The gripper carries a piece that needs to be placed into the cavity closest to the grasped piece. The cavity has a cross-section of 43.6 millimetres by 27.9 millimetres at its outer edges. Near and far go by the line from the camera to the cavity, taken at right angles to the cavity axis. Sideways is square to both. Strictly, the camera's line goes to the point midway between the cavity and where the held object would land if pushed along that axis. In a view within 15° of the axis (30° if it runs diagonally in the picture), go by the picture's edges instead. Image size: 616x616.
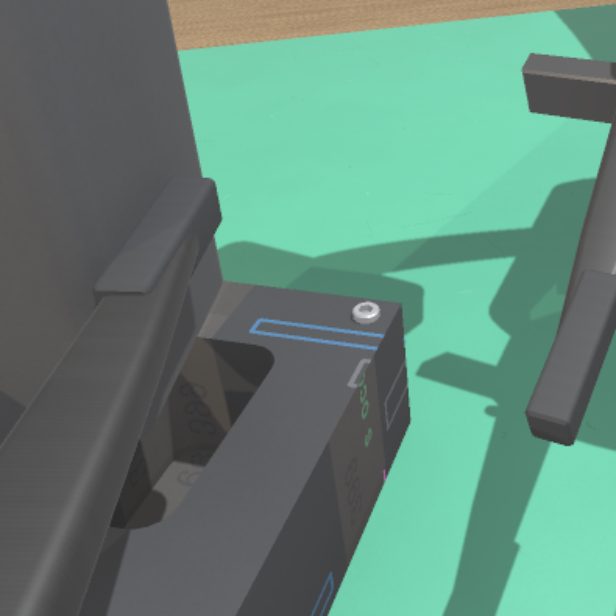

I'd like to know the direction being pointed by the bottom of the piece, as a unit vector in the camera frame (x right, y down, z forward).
[-0.01, 0.84, 0.54]
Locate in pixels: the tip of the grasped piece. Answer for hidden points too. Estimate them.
(105,349)
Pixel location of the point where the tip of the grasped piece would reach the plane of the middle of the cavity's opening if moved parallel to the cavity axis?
(134,440)
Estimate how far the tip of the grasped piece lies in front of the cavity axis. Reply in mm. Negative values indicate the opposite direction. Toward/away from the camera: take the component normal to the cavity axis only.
4
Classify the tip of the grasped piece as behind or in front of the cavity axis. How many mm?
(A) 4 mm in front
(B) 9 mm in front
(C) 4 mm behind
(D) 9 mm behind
A
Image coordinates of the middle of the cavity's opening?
(154,418)
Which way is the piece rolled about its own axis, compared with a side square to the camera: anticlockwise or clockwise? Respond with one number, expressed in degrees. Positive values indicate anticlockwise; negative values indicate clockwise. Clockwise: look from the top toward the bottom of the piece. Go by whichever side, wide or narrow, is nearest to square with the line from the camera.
-31
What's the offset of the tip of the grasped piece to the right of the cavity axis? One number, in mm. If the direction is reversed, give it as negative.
-4
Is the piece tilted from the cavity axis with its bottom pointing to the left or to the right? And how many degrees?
0 degrees
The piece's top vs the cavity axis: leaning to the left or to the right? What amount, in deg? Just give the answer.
0 degrees
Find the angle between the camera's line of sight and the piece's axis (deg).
54 degrees
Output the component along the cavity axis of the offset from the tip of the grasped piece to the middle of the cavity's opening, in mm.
19 mm
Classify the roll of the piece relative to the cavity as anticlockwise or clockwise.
anticlockwise
